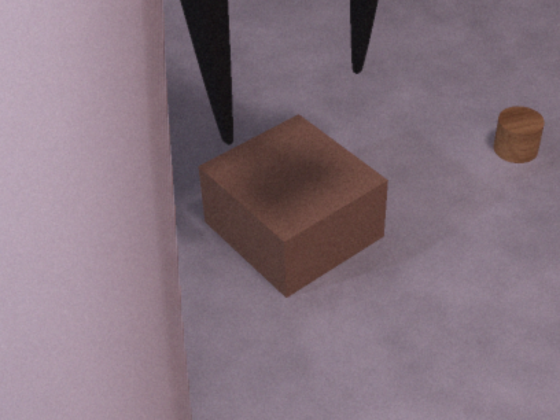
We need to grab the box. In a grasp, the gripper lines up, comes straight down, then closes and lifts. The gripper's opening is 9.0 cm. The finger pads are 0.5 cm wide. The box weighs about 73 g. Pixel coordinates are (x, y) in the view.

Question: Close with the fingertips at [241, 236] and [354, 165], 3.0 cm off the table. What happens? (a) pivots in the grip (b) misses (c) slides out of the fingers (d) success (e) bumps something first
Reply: d
